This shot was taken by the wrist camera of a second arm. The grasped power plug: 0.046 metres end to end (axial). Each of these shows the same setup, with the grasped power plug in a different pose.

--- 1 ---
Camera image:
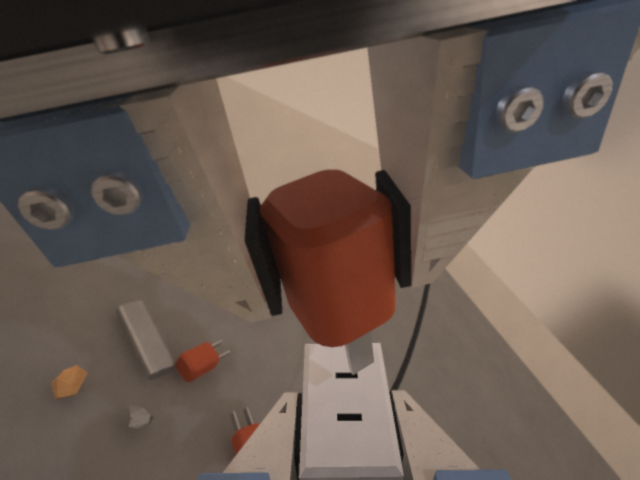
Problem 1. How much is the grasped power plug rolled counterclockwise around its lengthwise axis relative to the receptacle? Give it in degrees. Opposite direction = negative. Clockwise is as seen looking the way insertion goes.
28.3

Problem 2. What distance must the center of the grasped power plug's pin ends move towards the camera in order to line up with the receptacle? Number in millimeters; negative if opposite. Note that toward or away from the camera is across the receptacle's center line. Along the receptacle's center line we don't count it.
2

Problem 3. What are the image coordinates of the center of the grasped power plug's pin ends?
[348, 349]

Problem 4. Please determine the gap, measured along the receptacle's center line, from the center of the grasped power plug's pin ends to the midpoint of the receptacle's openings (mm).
19 mm

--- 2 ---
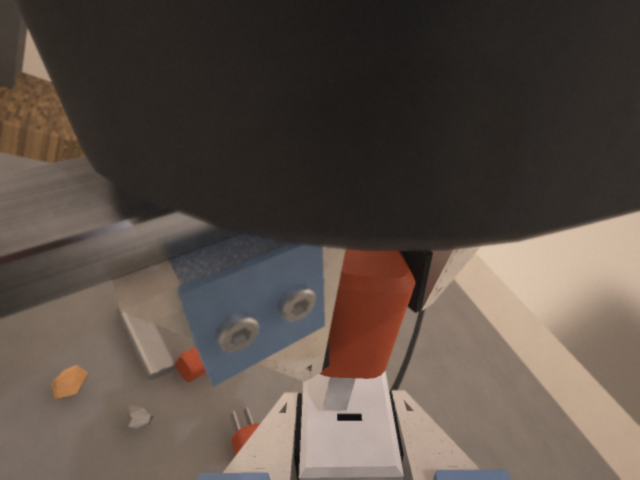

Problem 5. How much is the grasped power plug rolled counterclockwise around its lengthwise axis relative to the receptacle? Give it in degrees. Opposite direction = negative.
3.7

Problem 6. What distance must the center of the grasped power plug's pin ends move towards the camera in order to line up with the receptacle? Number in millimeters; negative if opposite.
1

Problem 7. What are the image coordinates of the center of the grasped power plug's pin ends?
[332, 388]

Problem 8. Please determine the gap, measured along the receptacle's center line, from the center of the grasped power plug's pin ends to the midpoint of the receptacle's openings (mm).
2 mm

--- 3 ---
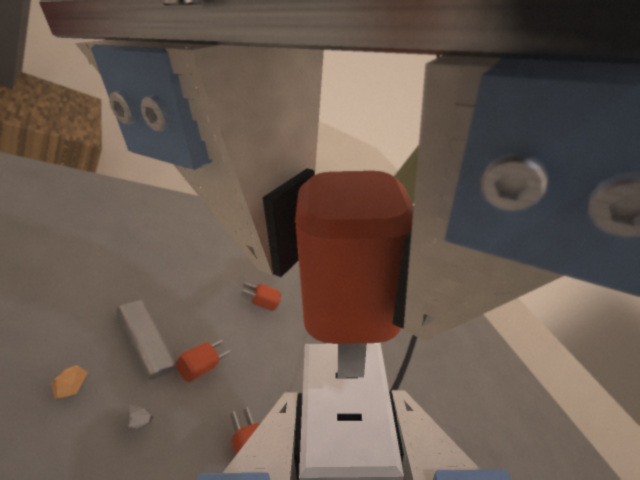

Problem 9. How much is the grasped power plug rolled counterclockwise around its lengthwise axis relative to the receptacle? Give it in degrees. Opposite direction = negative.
0.0

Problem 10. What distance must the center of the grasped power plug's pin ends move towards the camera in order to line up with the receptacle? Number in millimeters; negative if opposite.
0

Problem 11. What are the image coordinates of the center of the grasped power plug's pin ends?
[348, 353]

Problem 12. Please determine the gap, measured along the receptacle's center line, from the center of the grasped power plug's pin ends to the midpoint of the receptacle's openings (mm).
20 mm

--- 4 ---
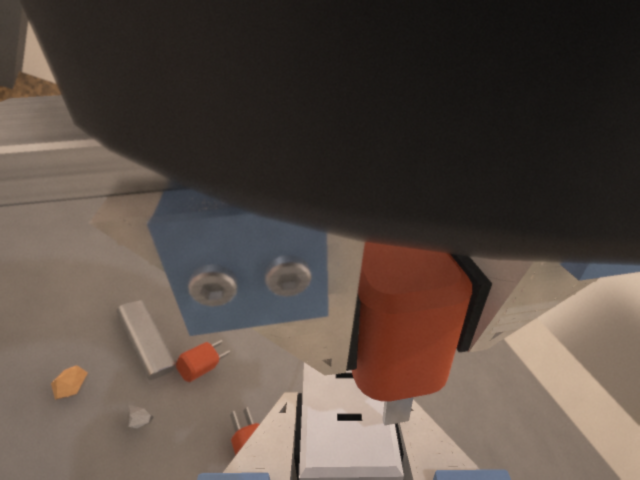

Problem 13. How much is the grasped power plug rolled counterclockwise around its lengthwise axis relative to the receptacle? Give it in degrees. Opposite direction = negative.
9.1

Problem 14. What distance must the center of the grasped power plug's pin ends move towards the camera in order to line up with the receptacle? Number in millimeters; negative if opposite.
-3

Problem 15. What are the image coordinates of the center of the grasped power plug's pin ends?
[387, 397]

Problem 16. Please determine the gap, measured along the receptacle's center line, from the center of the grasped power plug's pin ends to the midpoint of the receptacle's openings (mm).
8 mm

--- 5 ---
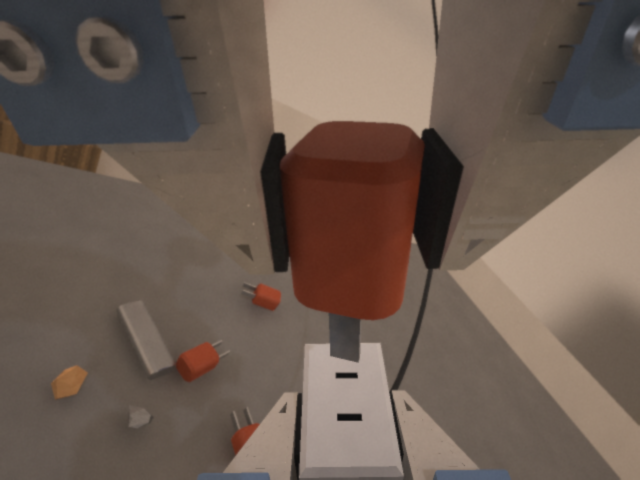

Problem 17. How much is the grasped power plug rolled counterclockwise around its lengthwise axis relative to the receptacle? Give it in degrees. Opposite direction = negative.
-17.3

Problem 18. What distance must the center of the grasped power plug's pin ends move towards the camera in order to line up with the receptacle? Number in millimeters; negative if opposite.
-3

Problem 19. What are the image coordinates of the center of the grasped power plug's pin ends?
[351, 335]

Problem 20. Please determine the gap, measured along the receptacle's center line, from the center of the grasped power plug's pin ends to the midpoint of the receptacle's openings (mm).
30 mm

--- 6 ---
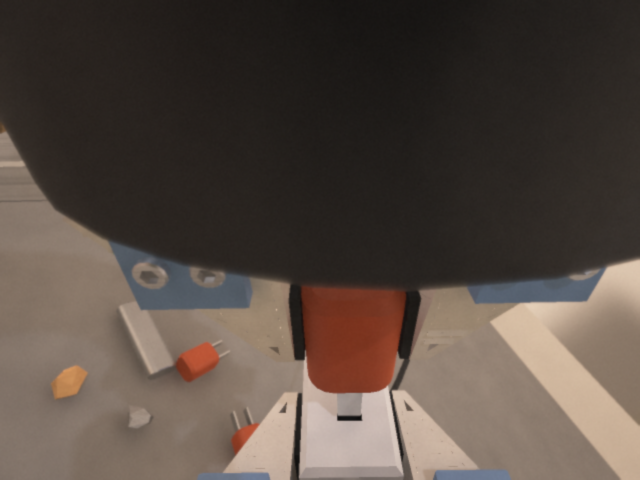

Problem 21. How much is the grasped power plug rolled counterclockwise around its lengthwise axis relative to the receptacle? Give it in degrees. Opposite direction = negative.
0.0

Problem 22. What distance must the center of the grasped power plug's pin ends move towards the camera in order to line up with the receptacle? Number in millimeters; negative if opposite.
0

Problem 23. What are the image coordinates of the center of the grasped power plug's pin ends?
[347, 391]

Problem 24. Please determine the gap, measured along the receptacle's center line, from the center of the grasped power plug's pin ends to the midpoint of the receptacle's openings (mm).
2 mm

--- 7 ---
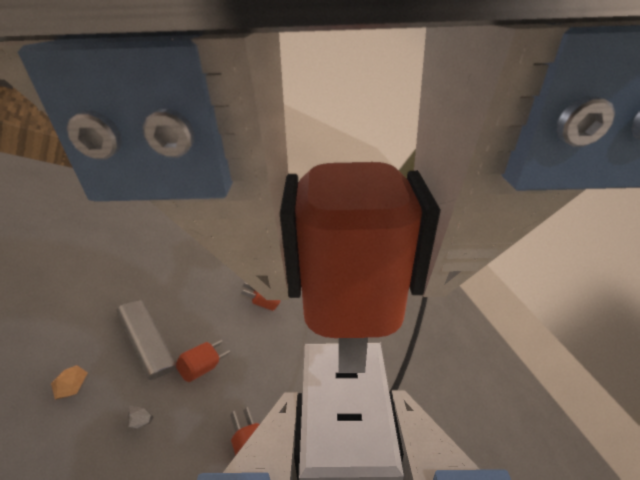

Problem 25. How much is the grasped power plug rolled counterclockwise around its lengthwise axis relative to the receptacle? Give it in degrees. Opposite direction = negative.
0.0

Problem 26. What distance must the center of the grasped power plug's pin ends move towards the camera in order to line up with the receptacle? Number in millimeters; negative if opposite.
0

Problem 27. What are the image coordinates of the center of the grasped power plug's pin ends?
[349, 348]

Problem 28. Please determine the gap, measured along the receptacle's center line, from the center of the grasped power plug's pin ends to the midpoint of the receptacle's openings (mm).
21 mm

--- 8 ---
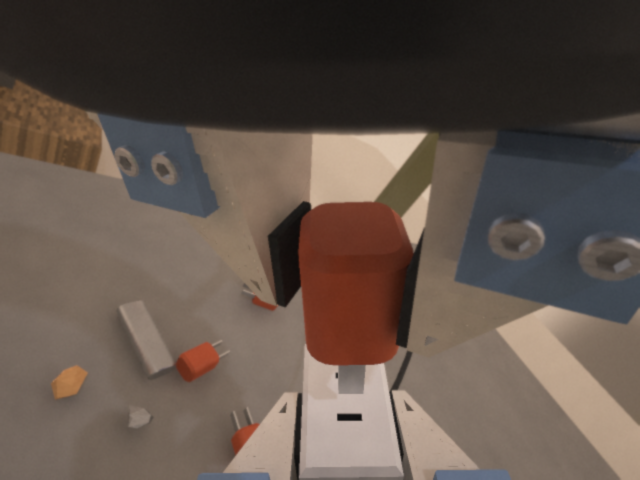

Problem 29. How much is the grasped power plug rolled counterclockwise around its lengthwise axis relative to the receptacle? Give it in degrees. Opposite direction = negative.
0.0

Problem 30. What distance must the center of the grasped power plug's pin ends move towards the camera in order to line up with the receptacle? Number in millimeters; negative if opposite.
0

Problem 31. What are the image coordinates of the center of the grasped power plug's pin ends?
[348, 369]

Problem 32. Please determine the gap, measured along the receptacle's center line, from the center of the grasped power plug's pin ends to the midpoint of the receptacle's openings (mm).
12 mm
